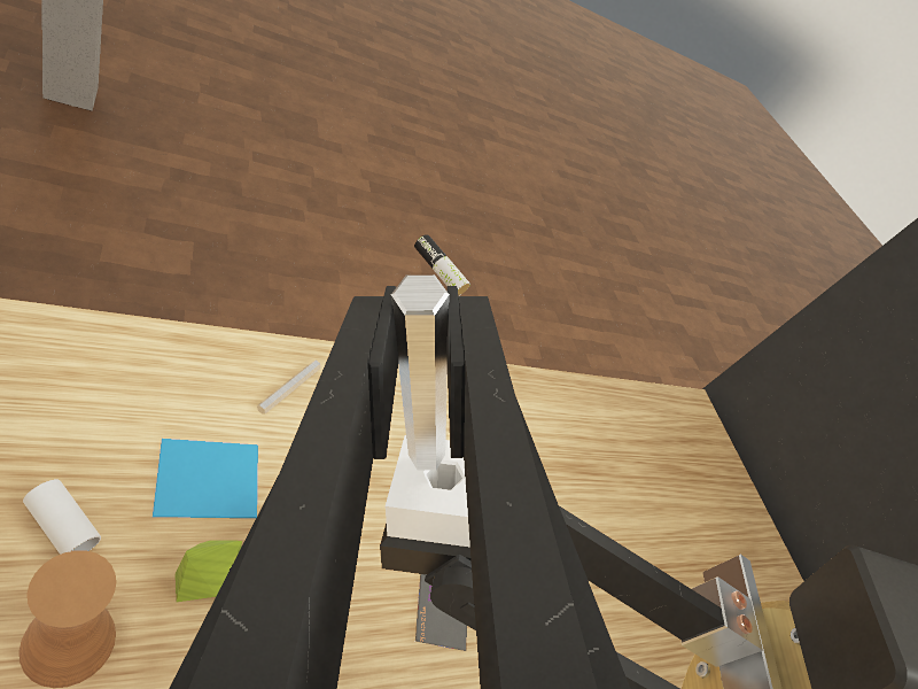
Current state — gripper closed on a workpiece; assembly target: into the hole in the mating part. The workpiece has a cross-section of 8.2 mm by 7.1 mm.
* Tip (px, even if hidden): [426, 455]
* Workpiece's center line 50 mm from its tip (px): [421, 331]
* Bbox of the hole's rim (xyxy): [426, 461, 461, 488]
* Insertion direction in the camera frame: [-0.03, 0.78, 0.62]
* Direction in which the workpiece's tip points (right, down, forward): [-0.03, 0.53, 0.85]
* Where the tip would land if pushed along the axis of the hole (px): [427, 474]
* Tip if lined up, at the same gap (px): [444, 456]

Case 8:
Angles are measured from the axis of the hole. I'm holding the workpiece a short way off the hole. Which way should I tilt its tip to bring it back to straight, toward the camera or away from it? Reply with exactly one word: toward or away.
toward

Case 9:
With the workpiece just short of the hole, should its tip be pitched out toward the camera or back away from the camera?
Out toward the camera

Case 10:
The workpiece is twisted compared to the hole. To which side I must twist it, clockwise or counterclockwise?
Clockwise

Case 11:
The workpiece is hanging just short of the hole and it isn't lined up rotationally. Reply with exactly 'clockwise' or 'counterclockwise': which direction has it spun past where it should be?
counterclockwise

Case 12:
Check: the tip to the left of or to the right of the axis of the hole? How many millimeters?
Left, 4 mm

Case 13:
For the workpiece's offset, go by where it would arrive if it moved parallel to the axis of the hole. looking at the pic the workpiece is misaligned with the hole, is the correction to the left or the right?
to the right
